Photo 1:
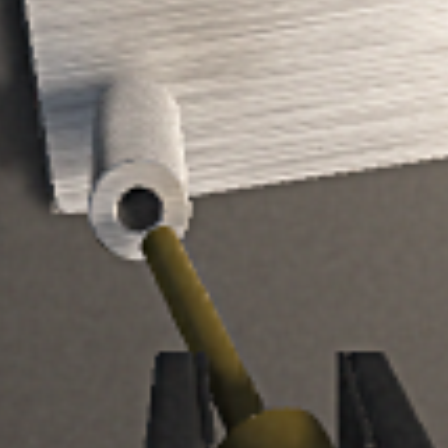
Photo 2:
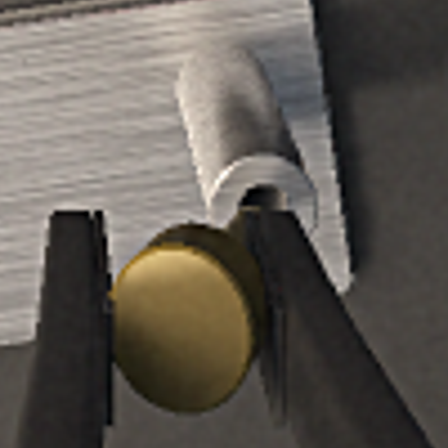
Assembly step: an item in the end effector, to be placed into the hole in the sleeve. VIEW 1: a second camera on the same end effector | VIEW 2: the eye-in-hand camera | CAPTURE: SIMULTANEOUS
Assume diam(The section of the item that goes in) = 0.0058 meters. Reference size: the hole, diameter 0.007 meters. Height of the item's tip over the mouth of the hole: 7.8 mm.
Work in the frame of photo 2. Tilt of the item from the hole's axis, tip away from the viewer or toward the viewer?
away

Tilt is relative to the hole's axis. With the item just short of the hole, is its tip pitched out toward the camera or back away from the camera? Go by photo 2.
Back away from the camera

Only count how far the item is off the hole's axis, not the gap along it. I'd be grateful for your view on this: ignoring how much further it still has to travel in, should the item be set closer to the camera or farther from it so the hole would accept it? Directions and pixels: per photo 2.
farther

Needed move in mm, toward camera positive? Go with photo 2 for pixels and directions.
-2.4 mm

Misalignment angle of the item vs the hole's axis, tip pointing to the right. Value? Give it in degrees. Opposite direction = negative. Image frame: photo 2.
+12

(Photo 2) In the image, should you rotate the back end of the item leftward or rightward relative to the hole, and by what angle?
Rightward, 12°

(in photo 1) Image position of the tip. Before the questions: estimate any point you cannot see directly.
(158, 242)

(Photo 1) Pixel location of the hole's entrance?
(139, 210)

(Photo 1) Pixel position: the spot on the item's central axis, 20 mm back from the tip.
(207, 340)

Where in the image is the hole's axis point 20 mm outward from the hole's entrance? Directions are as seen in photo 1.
(140, 269)

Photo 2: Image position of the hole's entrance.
(264, 210)

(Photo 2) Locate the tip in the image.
(253, 228)

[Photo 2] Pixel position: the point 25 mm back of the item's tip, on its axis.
(222, 270)

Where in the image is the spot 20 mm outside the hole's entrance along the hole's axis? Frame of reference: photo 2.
(290, 289)

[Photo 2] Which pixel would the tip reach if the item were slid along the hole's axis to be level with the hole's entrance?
(244, 199)

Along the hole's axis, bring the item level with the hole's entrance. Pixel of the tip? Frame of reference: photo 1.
(157, 220)

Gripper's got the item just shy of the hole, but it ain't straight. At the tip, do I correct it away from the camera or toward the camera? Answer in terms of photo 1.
Away

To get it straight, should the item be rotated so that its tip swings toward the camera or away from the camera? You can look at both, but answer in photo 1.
Away from the camera
